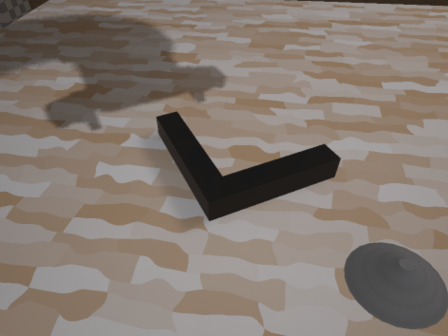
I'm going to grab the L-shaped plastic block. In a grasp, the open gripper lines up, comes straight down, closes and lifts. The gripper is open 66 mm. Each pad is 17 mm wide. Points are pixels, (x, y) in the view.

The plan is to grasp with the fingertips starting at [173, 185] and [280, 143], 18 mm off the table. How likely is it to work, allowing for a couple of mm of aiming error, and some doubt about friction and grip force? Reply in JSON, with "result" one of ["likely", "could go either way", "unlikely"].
{"result": "unlikely"}
